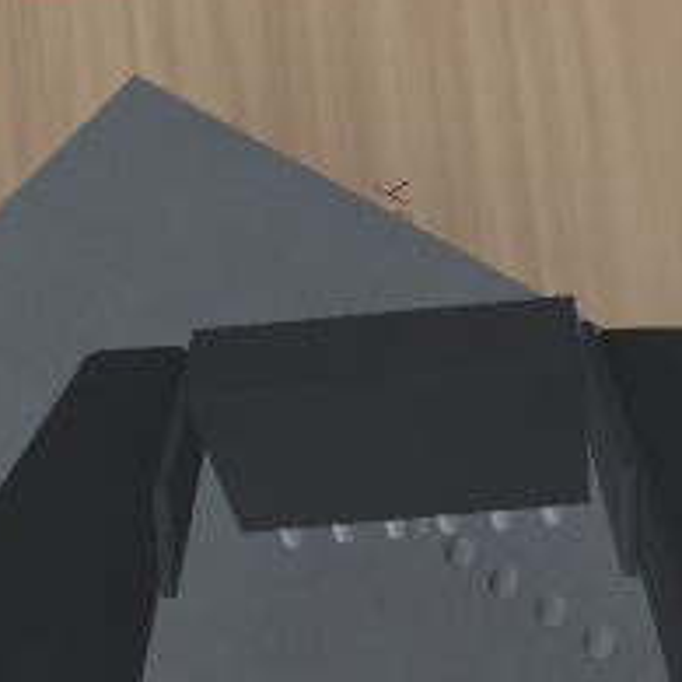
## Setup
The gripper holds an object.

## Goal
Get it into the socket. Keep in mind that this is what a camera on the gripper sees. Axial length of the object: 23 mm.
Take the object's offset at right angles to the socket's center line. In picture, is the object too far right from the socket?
No
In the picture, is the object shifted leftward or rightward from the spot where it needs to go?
It's shifted leftward.
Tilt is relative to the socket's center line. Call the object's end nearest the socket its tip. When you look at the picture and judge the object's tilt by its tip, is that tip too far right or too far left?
The tip is too far right.
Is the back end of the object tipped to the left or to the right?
left
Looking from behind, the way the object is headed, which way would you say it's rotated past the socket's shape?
Counterclockwise.
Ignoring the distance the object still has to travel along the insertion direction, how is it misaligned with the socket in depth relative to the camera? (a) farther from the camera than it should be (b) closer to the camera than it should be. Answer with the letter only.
a
